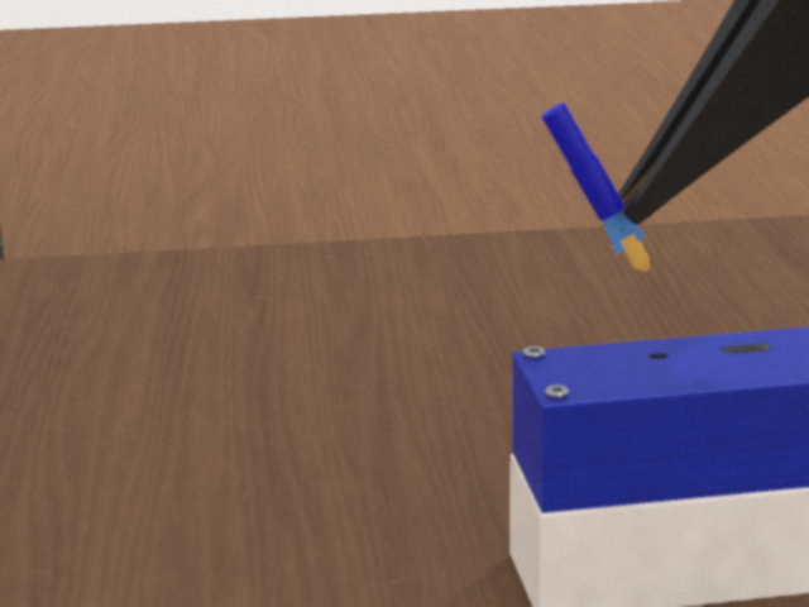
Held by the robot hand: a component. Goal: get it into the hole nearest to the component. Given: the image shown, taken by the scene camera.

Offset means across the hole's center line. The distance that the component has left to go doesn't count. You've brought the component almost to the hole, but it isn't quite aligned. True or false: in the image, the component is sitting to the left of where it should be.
True

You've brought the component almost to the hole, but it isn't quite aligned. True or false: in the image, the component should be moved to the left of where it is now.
False

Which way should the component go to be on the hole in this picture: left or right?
right

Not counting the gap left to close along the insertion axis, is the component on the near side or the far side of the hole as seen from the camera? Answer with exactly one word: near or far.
near

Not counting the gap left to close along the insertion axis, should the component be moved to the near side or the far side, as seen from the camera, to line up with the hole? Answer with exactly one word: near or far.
far

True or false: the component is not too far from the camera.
True

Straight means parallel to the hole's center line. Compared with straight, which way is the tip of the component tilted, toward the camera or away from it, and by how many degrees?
Away from the camera, 9°

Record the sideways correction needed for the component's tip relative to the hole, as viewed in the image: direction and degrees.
Left, 28°

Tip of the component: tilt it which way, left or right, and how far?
28° to the left
